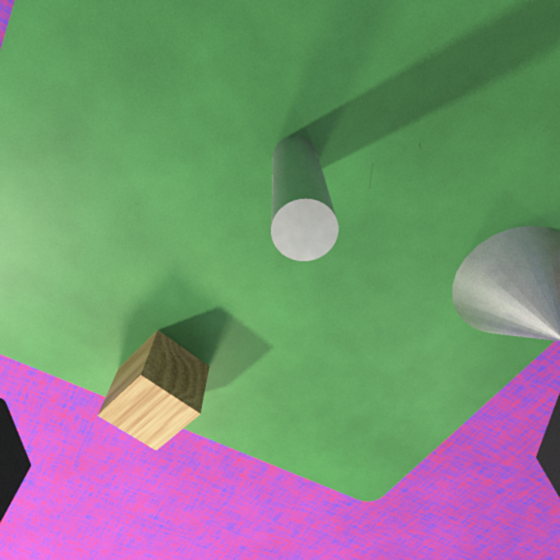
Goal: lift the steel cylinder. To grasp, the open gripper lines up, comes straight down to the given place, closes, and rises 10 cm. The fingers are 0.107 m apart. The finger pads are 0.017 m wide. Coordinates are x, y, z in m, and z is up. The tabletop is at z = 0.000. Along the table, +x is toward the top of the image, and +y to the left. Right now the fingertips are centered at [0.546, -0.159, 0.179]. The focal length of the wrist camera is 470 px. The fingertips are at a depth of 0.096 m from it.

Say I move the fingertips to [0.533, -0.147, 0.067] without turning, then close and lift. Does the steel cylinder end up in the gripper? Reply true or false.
false

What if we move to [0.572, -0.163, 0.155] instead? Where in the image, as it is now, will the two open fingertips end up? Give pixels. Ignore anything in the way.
[58, 266] and [546, 258]

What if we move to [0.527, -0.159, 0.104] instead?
[132, 311] and [428, 307]

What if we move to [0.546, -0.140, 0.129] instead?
[37, 303] and [398, 298]

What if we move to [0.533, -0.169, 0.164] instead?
[103, 426] and [541, 419]

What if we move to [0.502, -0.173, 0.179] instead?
[122, 557] and [551, 550]
